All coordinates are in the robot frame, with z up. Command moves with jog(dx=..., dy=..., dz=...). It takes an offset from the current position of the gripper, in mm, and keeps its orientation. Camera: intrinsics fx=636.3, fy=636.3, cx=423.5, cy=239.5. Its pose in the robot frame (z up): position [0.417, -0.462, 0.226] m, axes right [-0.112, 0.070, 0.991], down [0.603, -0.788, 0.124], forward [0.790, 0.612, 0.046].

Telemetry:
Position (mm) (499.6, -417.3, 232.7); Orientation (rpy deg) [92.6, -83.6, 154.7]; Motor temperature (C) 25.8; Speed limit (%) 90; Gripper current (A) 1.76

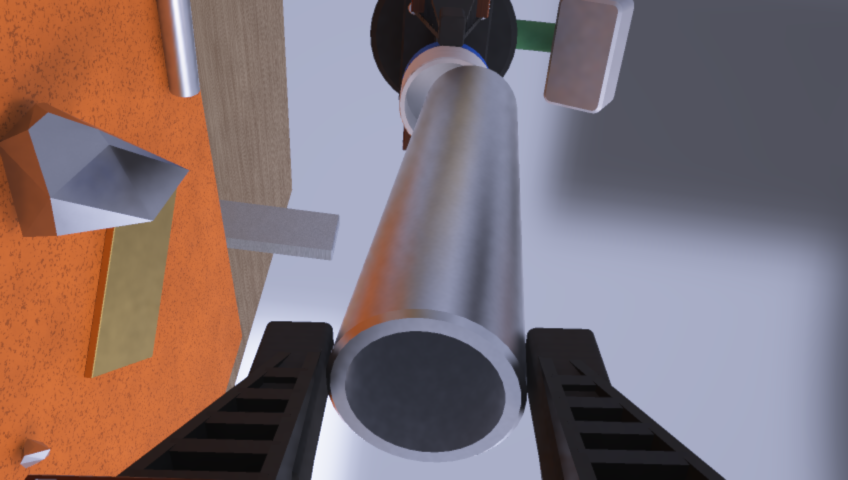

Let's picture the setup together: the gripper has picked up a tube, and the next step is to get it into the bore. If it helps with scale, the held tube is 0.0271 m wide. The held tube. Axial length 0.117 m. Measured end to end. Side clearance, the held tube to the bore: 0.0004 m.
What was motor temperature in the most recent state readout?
25.8 C
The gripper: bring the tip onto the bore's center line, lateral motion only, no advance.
jog(dx=4.9, dy=-2.1, dz=-5.5)
